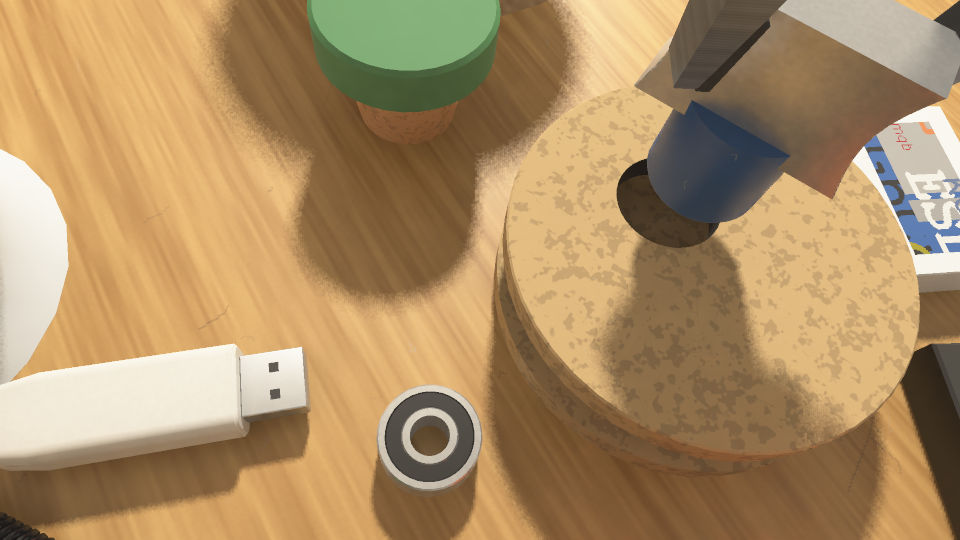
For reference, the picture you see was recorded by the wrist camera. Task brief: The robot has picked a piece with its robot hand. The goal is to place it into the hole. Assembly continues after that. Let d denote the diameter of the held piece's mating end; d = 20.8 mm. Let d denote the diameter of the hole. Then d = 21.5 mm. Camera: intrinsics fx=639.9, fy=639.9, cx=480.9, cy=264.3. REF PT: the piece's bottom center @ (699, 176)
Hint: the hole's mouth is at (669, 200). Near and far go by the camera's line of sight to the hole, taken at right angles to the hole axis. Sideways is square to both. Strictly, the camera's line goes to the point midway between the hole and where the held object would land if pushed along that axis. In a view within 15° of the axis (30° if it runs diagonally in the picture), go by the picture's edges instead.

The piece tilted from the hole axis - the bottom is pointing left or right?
Left
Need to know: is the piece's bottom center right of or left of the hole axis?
Right
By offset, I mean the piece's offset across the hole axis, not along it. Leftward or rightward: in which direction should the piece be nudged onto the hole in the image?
Leftward
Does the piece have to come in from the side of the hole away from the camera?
No
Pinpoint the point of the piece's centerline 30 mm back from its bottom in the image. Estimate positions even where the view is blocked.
(791, 55)
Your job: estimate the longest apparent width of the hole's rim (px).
109 px
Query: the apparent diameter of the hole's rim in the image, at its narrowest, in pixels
85 px
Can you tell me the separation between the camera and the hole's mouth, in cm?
13.4 cm
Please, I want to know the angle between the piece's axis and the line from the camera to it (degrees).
43.1 degrees
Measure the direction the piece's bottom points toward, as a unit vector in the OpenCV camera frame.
[-0.13, 0.45, 0.88]
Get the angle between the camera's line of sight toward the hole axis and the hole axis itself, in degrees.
38.8 degrees
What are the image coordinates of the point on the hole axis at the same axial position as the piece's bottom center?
(690, 167)
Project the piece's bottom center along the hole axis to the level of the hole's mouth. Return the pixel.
(677, 209)
